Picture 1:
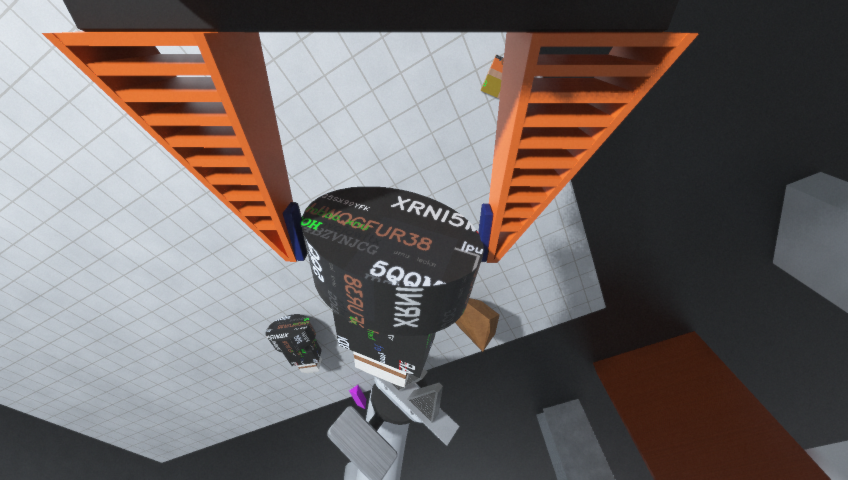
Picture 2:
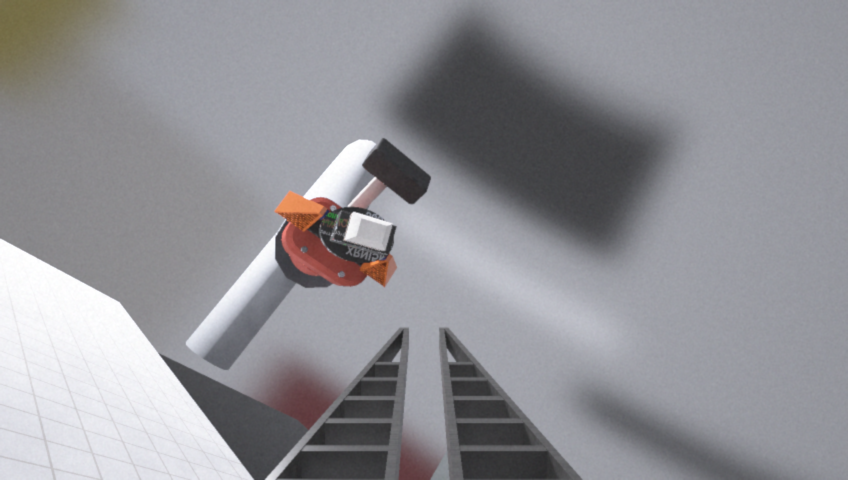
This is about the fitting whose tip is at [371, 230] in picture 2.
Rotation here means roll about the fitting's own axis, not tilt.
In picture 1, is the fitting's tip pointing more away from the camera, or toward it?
Away

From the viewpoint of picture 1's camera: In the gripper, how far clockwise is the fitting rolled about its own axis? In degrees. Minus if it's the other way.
19

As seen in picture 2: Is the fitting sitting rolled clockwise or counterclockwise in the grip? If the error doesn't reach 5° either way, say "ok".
Counterclockwise
